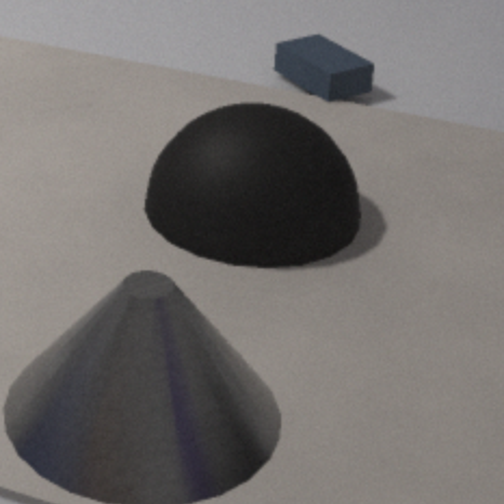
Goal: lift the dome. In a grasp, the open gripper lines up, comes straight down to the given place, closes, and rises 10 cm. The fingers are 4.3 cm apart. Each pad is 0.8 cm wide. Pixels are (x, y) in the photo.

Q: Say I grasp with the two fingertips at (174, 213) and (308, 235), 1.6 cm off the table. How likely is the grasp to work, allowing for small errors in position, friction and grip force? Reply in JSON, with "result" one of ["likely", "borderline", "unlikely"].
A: {"result": "unlikely"}
